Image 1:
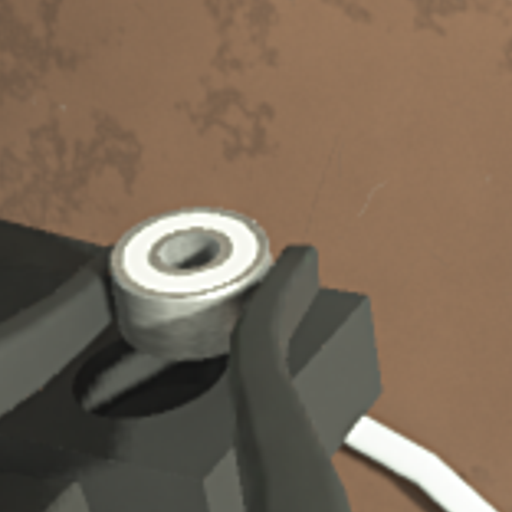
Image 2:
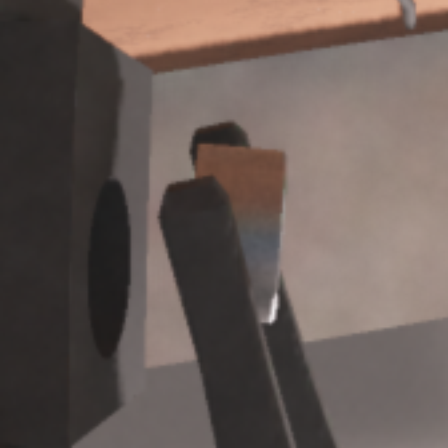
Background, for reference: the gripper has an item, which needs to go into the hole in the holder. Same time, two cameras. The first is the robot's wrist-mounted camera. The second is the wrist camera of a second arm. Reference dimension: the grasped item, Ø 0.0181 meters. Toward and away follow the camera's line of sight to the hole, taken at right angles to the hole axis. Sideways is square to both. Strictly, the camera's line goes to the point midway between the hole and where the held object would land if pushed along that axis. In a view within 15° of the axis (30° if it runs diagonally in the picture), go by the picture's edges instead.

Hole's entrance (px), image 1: (151, 370)
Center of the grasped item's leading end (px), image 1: (197, 309)
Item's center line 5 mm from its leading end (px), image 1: (193, 277)
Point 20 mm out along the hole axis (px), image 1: (120, 230)
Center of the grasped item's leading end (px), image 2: (192, 229)
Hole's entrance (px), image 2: (111, 267)
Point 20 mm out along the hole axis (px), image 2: (310, 274)
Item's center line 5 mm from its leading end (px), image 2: (240, 233)
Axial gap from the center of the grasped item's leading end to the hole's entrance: 7.4 mm
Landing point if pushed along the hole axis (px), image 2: (123, 227)
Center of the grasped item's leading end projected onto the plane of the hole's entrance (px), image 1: (207, 359)
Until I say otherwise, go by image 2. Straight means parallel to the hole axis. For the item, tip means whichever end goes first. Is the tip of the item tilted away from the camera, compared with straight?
No
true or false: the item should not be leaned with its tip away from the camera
false
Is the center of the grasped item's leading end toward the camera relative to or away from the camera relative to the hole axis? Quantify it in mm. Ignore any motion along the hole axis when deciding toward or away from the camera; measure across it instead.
5.1 mm away
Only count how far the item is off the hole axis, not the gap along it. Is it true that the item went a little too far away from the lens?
Yes
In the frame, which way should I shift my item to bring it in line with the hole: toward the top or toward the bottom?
bottom
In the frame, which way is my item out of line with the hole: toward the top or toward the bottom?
top
